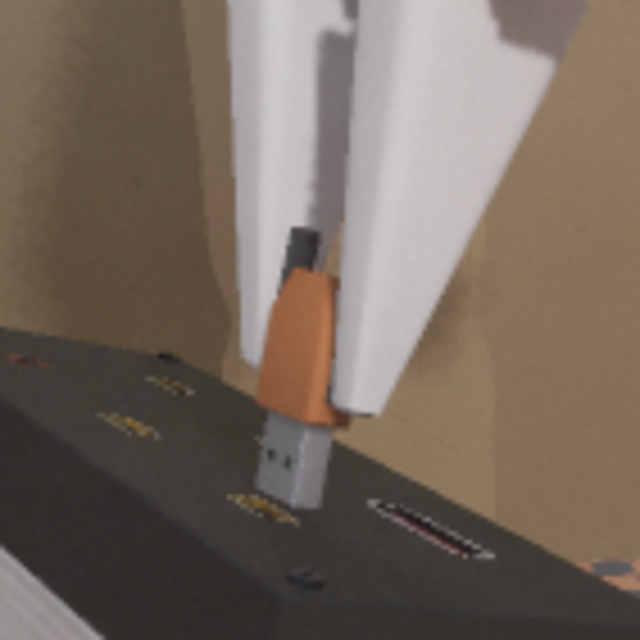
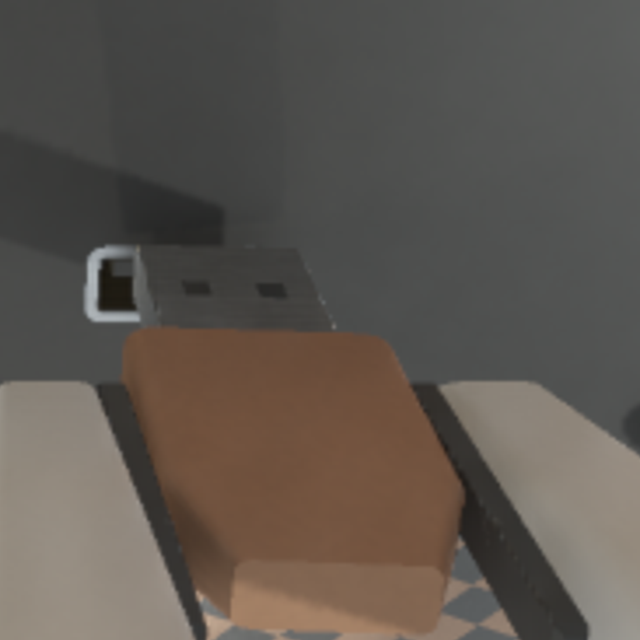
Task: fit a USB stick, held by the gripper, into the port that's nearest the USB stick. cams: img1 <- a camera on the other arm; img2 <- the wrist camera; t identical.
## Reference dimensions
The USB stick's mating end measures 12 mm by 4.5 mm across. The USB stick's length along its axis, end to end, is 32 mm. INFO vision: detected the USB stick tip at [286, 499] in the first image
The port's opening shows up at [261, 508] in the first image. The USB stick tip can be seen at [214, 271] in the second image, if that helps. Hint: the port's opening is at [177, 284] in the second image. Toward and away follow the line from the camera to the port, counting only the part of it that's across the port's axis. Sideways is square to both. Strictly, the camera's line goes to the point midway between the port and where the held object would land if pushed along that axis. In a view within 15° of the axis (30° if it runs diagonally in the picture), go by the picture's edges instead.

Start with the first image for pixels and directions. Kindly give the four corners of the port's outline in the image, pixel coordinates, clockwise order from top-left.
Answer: [228, 495], [258, 499], [295, 522], [265, 518]
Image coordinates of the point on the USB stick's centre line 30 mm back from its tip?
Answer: [323, 288]
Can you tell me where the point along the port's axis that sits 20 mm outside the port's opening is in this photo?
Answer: [290, 371]
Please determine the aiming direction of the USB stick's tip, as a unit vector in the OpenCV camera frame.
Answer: [-0.21, 0.95, 0.23]
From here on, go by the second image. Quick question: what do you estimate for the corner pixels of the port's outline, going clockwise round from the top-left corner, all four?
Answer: [99, 257], [260, 257], [255, 312], [96, 312]
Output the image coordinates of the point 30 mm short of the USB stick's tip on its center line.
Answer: [326, 572]
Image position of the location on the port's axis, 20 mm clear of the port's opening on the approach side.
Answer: [253, 460]
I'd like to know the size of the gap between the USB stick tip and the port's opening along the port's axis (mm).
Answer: 2.2 mm
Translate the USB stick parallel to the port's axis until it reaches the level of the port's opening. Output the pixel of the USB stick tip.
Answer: [207, 255]
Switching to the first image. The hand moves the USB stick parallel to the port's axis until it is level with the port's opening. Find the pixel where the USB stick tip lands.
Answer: [283, 514]
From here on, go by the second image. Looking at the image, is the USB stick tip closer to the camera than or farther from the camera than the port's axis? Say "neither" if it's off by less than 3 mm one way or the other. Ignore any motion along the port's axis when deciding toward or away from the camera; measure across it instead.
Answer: neither
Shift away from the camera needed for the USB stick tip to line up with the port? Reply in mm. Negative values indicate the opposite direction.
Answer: +1.4
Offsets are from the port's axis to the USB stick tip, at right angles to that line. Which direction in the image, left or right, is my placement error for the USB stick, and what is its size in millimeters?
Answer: Right, 2.9 mm
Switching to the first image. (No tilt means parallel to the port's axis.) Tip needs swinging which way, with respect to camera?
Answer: Away from the camera.
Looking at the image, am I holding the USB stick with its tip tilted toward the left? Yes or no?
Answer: No
